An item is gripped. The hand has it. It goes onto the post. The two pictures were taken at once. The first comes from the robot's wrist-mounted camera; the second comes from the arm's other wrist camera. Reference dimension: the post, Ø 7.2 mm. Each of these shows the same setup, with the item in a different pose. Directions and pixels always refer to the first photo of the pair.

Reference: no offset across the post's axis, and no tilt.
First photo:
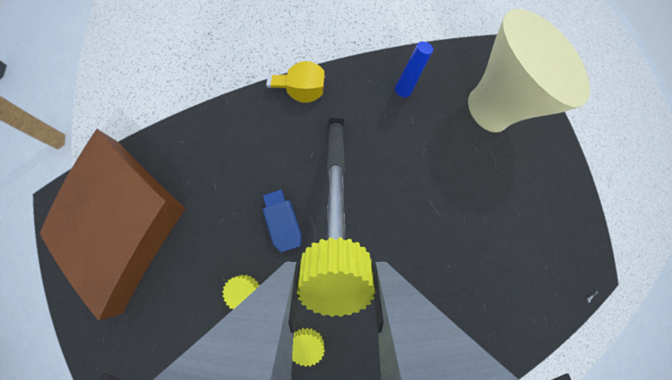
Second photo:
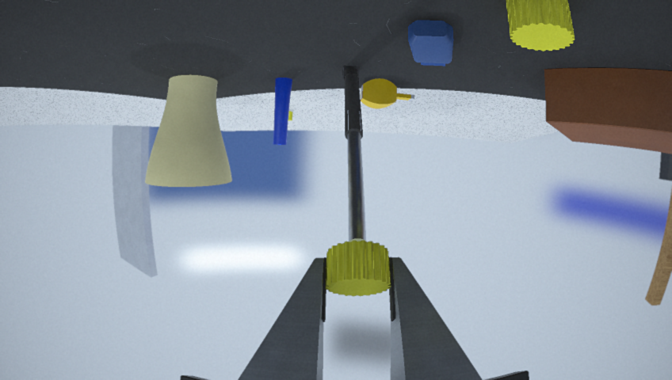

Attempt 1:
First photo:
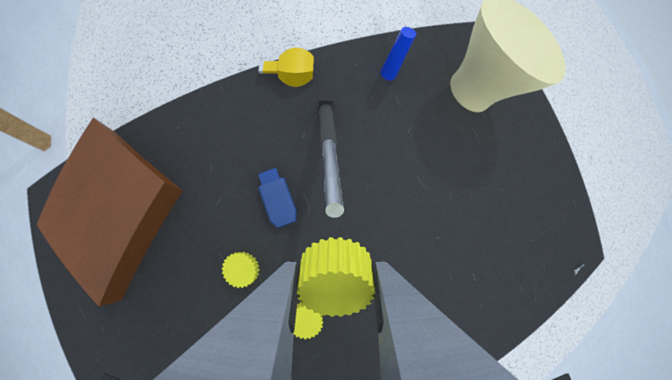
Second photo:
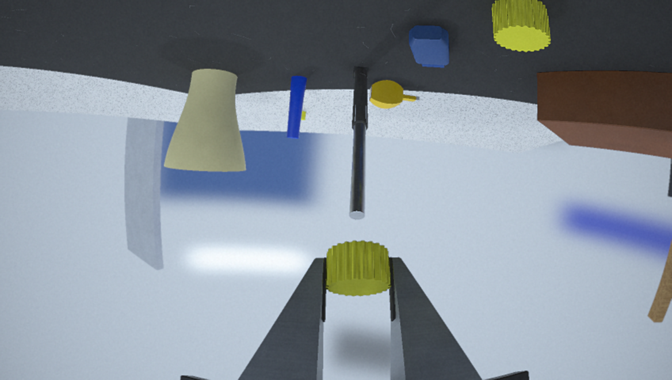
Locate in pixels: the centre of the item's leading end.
[336, 263]

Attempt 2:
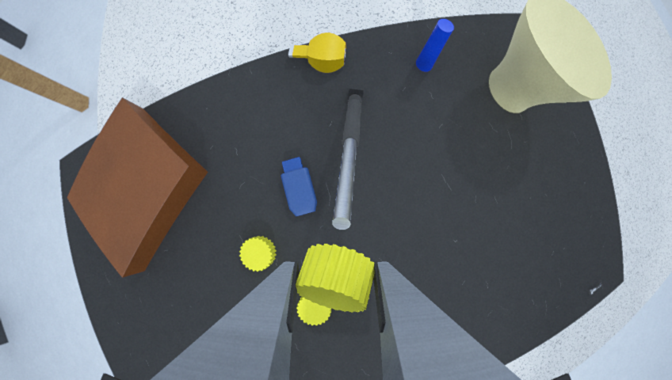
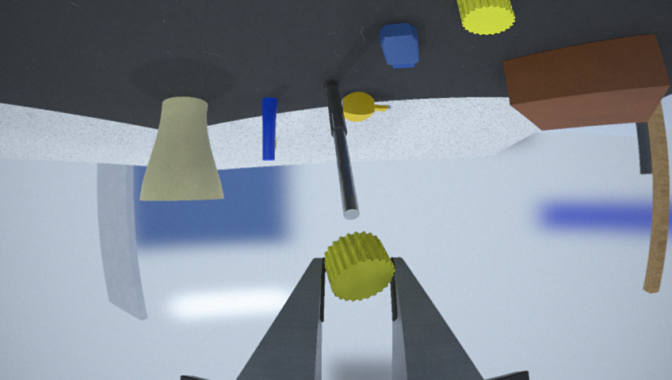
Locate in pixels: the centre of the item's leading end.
[341, 261]
